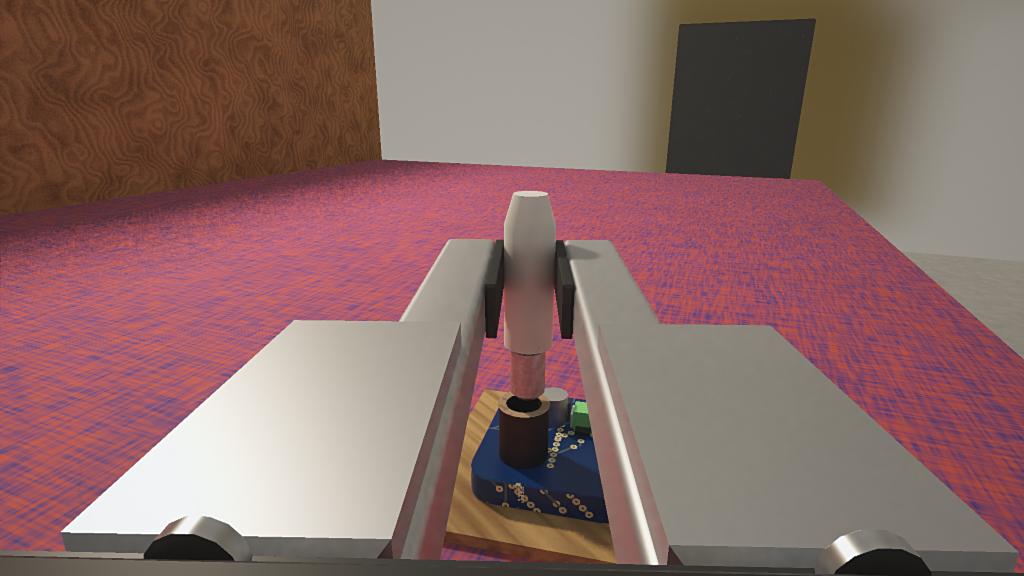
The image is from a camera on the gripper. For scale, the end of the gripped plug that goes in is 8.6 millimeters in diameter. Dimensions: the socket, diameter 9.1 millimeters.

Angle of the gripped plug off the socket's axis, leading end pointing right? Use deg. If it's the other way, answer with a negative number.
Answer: 0

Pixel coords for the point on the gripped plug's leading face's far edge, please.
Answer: [527, 388]

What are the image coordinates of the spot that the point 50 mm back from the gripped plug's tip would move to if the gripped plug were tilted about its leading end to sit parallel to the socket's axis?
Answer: [530, 195]

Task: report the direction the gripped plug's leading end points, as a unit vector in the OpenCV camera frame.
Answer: [-0.01, 0.95, 0.32]

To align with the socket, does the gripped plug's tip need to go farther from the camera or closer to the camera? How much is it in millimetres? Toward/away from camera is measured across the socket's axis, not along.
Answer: 0 mm

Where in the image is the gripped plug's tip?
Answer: [527, 394]

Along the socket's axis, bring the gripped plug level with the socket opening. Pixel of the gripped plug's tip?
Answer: [527, 403]

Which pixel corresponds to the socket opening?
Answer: [524, 403]

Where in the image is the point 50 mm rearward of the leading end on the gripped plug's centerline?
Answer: [530, 195]

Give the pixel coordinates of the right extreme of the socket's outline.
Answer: [541, 403]
